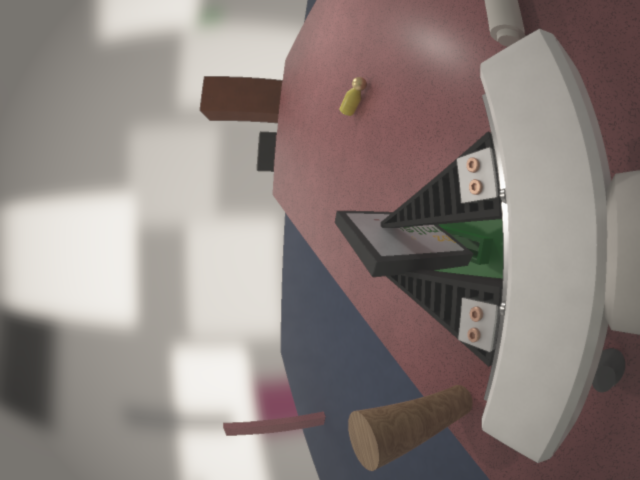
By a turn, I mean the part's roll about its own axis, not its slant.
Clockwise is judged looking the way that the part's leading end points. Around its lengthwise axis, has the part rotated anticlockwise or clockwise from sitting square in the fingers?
Clockwise

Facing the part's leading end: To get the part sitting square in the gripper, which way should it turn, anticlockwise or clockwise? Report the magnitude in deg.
Clockwise, 31°

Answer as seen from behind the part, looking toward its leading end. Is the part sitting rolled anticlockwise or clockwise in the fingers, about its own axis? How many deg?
Clockwise, 31°
